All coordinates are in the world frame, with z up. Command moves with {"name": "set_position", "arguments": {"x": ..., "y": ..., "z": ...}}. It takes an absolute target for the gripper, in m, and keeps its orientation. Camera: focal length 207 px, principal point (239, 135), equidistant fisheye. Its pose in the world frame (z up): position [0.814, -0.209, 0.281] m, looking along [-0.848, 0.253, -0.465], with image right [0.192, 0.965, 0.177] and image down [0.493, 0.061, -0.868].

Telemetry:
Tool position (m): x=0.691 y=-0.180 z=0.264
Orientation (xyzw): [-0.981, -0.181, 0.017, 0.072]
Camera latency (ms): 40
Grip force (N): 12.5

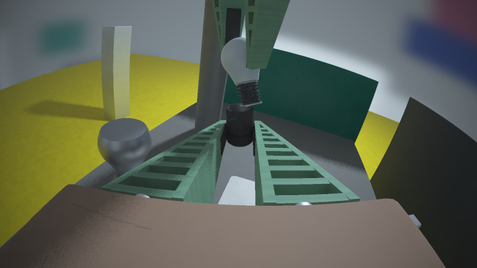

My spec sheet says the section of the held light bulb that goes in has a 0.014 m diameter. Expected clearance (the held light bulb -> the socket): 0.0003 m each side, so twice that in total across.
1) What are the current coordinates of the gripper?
x=0.691 y=-0.180 z=0.264

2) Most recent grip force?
12.5 N

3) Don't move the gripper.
{"name": "set_position", "arguments": {"x": 0.691, "y": -0.180, "z": 0.264}}
